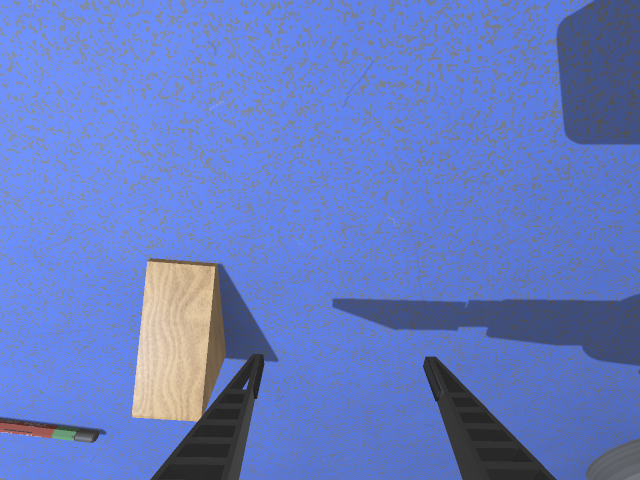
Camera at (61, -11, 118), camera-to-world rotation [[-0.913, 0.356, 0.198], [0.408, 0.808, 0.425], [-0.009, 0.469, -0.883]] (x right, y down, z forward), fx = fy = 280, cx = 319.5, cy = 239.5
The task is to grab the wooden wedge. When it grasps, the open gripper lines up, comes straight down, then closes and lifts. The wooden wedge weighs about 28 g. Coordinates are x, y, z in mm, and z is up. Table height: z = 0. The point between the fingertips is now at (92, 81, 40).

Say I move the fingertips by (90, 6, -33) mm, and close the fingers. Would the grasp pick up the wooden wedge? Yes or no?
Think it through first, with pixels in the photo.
Open fingertips: (144, 359) and (256, 361)
Their height above the table: 7 mm
Way in: clear.
The fingers overlap it by 32 mm from their tips.
Width at the pads: 32 mm
Once gripped, the pads press on it head-on.
Weight: about 28 g
Center of mass: (183, 342), 23 mm horizontally from the middle of where it's gripped
The pads can hold that.
Answer: Yes

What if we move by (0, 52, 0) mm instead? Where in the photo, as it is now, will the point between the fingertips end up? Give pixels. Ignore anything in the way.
(383, 427)

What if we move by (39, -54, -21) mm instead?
(206, 261)

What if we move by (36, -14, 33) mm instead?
(226, 453)

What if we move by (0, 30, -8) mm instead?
(366, 385)
